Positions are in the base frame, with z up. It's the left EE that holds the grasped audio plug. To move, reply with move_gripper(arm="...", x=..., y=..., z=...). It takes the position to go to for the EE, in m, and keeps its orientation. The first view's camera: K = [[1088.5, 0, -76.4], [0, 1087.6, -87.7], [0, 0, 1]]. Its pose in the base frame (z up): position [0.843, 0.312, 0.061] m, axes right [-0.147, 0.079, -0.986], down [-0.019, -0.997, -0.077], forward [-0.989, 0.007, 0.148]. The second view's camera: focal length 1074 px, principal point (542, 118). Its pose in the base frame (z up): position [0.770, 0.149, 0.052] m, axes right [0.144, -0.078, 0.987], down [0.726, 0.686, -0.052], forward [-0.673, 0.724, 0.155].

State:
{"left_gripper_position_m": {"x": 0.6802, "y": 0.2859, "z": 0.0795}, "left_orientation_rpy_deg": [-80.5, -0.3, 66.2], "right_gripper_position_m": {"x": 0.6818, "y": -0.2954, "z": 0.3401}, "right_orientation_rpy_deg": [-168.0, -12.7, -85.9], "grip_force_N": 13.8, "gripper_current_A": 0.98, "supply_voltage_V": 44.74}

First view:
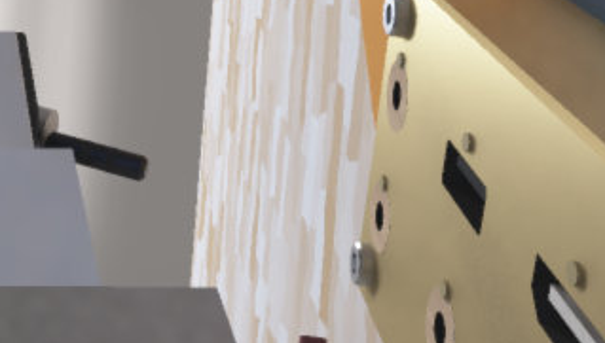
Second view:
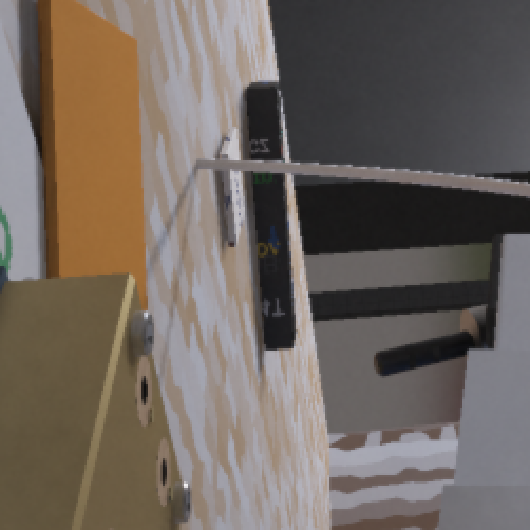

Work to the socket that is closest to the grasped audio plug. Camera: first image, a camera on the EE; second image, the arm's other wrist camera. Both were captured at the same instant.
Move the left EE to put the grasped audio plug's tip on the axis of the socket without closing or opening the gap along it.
move_gripper(arm="left", x=0.6823, y=0.2837, z=0.0795)
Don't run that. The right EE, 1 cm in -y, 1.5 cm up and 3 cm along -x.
move_gripper(arm="right", x=0.6518, y=-0.3054, z=0.3551)
